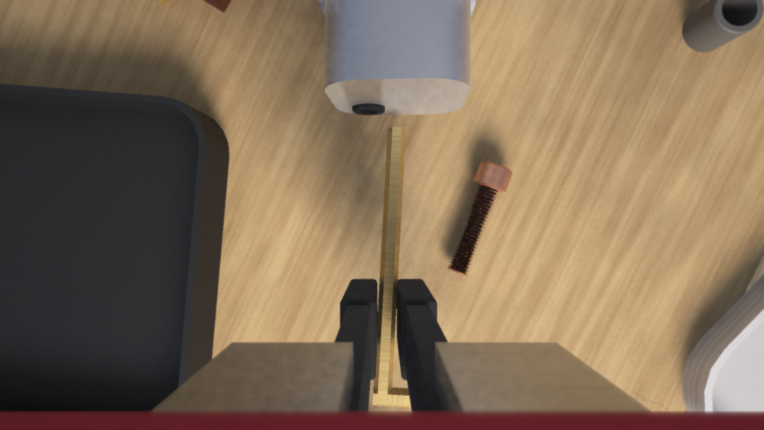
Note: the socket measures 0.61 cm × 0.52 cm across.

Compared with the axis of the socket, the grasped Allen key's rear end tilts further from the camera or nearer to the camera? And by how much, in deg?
Nearer, 3°
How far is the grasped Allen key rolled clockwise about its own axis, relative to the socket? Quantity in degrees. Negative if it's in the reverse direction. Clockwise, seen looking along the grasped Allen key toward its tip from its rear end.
+3
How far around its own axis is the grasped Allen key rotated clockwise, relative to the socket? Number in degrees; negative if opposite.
+3
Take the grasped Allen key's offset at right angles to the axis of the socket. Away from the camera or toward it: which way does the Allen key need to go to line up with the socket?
toward
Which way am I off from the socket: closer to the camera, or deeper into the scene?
Deeper into the scene.
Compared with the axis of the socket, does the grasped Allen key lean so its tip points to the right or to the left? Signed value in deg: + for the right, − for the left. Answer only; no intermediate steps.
+3
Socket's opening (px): (368, 112)
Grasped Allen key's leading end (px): (396, 128)
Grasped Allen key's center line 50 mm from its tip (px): (388, 285)
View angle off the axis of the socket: 78°
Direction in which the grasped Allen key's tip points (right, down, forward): [0.06, -1.00, 0.05]
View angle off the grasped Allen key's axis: 76°
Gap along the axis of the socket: 5 mm
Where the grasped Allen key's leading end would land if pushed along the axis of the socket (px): (396, 113)
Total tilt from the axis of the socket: 4°
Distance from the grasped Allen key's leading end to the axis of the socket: 9 mm
